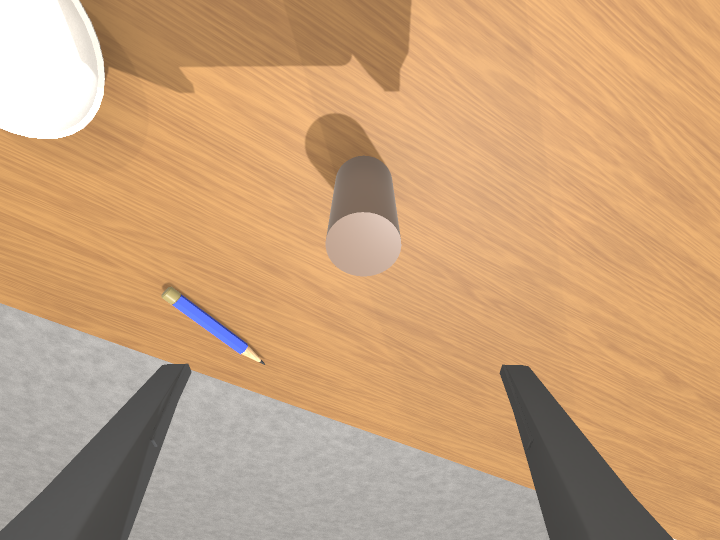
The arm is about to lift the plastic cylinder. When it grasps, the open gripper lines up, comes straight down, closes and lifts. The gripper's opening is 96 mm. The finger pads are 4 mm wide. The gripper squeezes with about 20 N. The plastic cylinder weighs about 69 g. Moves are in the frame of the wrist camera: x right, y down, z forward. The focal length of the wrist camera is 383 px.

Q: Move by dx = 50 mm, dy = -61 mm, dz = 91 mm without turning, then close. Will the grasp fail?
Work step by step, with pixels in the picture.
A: Open fingertips: (355, 214) and (531, 213)
Their height above the table: 42 mm
Way in: a finger hits the plastic cylinder at (352, 242).
Answer: Yes
